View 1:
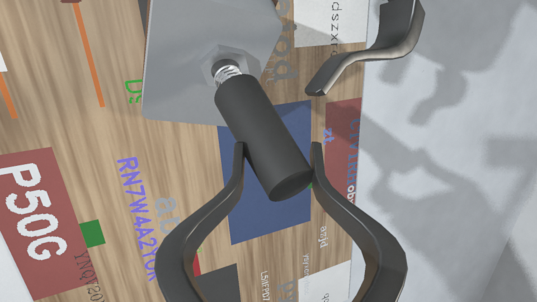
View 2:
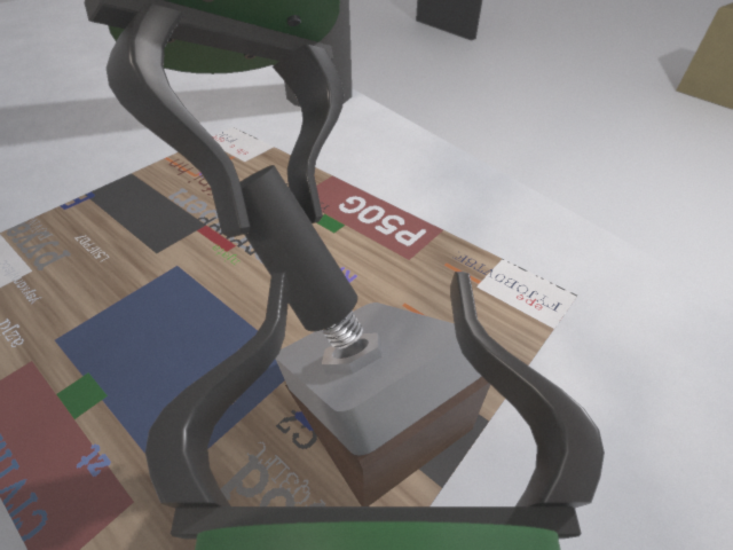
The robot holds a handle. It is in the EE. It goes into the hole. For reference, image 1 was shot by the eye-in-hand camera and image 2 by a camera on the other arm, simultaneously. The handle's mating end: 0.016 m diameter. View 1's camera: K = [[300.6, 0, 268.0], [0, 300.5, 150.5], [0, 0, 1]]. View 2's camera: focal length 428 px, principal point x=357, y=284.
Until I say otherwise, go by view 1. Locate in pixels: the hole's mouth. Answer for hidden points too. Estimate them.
x=225, y=70

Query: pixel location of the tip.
x=226, y=76

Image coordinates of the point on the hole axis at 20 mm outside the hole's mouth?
x=230, y=95

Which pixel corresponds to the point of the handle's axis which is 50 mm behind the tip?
x=265, y=141

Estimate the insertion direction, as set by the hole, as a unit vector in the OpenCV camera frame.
[-0.21, -0.81, 0.54]

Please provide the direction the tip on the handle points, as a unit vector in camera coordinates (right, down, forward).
[-0.44, -0.75, 0.50]

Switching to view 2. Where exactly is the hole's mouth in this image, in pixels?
x=350, y=348

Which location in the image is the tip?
x=347, y=337

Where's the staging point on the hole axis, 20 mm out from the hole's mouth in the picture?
x=334, y=307

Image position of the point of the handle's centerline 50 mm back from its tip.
x=286, y=242

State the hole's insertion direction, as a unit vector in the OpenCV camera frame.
[0.33, 0.90, 0.27]

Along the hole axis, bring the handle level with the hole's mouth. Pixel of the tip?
x=351, y=348

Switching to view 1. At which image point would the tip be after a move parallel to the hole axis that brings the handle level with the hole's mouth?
x=225, y=69

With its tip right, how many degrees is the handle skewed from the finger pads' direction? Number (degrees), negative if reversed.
-25.8

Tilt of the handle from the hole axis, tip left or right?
Left

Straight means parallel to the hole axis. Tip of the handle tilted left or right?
Left

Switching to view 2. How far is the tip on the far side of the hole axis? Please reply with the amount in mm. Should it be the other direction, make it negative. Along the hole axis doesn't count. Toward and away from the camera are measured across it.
-1
